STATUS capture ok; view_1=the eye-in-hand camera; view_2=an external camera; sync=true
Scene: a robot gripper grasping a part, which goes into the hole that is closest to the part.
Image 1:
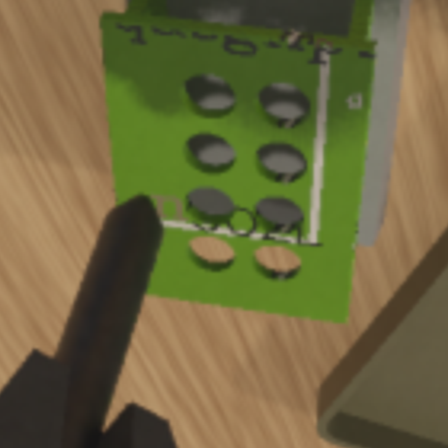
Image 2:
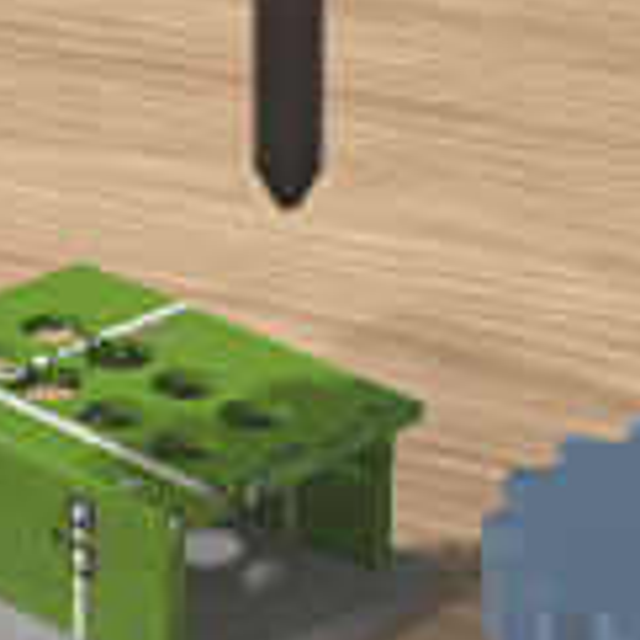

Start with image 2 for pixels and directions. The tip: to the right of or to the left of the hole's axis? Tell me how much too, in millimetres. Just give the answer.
right, 3.9 mm
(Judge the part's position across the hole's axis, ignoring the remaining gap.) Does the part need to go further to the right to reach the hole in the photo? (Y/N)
N
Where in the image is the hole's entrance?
[254, 413]
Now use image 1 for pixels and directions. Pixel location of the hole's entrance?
[208, 97]
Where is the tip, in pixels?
[143, 201]
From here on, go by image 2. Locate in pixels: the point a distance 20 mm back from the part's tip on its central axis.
[288, 55]
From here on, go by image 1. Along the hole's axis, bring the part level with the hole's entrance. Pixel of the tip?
[185, 86]
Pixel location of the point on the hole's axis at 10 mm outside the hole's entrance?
[195, 134]
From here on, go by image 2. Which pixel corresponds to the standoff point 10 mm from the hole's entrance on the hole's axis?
[255, 343]
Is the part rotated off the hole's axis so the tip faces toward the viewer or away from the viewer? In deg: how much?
0 degrees
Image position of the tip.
[288, 205]
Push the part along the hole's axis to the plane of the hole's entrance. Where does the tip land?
[284, 407]
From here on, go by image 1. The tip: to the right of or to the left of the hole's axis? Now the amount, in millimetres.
left, 4.2 mm
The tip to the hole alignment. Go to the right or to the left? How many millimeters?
right, 4.2 mm
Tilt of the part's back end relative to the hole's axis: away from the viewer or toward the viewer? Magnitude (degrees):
0 degrees
